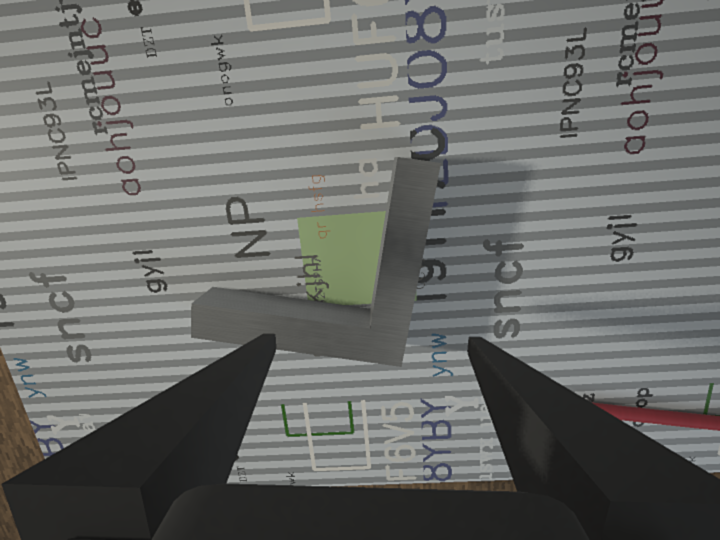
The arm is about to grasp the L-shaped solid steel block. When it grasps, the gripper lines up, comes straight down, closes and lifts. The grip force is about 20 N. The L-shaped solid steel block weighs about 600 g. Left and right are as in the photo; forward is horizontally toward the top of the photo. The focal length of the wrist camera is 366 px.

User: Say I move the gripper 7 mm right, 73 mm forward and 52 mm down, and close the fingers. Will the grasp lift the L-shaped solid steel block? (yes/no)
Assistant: no

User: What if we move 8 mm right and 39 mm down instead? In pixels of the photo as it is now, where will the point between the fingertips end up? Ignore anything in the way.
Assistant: (387, 302)

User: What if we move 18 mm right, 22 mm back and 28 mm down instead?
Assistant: (410, 357)
